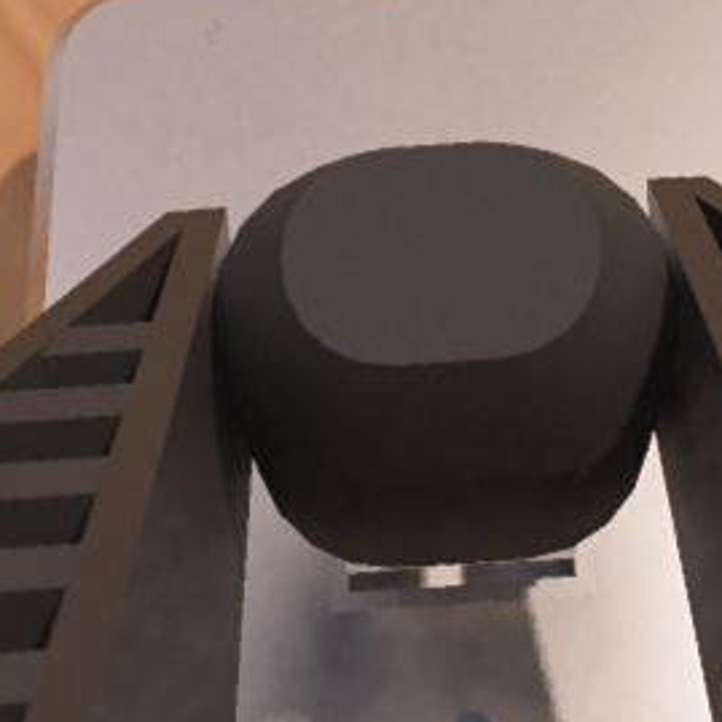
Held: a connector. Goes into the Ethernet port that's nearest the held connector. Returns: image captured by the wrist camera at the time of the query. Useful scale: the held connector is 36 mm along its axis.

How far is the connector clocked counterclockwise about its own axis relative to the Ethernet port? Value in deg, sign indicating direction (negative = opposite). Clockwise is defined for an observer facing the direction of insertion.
0.0

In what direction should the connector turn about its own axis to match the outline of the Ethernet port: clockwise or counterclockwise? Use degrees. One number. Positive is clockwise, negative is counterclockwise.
0.0

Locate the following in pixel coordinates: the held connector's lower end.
(457, 498)

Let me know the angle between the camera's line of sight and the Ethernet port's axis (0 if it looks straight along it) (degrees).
12.7°

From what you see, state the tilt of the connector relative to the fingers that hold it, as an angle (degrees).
53.4°

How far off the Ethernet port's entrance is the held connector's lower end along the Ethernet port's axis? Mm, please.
Can't tell exactly from nearly end-on: roughly 1 to 12 mm. A look from the side would settle it.

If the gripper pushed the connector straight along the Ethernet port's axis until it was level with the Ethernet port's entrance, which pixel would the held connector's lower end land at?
(458, 518)

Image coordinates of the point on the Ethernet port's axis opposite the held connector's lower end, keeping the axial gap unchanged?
(456, 494)

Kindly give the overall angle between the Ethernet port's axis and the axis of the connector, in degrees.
0.1°
